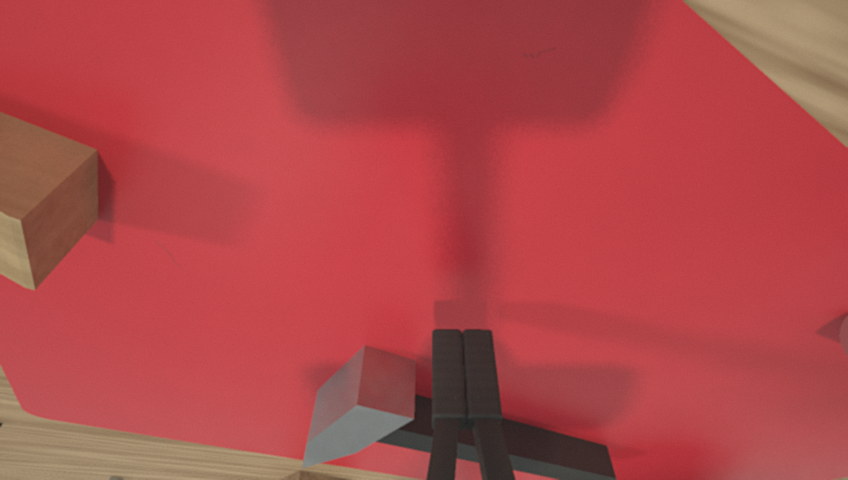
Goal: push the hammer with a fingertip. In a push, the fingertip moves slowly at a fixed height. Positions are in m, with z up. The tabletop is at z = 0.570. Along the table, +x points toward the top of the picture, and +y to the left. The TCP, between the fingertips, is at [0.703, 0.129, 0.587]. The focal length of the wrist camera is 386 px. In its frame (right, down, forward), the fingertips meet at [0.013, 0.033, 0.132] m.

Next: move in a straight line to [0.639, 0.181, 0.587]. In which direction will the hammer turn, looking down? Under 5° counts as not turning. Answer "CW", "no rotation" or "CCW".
CCW
